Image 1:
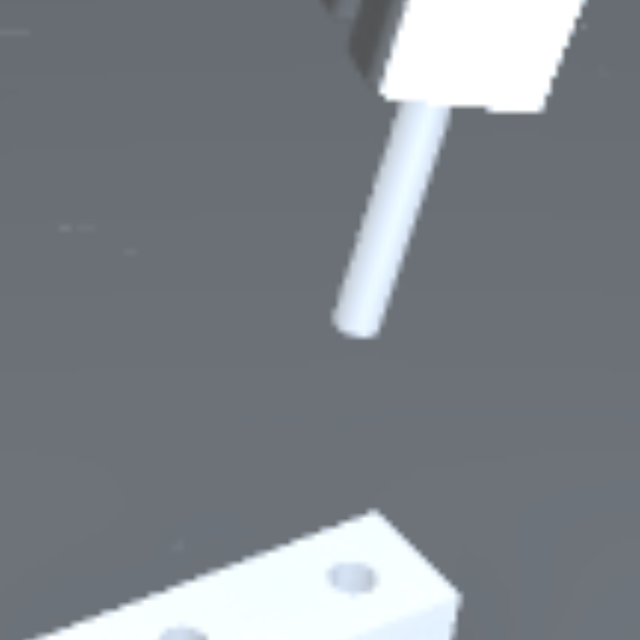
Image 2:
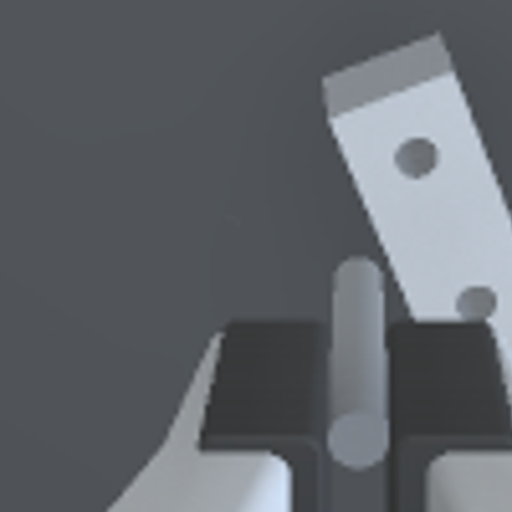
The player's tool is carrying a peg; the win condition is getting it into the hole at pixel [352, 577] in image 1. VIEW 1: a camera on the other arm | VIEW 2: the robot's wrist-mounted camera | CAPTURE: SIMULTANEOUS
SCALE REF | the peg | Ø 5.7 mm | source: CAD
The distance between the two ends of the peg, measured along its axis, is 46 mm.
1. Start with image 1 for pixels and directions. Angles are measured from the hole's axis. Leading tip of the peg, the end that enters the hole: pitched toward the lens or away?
Toward the lens
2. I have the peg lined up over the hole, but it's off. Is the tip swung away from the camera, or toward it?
Toward the camera.
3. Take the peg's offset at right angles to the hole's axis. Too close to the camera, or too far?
Too far.
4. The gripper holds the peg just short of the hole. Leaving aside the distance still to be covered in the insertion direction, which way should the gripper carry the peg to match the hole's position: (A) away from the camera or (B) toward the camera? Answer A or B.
B
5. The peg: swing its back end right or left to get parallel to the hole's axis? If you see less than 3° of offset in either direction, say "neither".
Left
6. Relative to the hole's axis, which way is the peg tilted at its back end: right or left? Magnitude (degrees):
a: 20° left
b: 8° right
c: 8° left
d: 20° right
b
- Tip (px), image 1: (355, 323)
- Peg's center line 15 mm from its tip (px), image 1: (390, 216)
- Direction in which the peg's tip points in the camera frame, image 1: [-0.16, 0.76, 0.63]
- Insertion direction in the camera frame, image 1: [0.01, 0.71, 0.70]
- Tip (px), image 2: (358, 280)
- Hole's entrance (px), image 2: (416, 158)
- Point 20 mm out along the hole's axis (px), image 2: (433, 224)
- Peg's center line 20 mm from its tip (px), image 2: (358, 339)
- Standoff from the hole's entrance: 32 mm
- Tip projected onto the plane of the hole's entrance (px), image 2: (340, 165)
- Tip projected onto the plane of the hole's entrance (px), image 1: (327, 523)
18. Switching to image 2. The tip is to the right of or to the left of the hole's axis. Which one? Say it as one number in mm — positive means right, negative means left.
-11
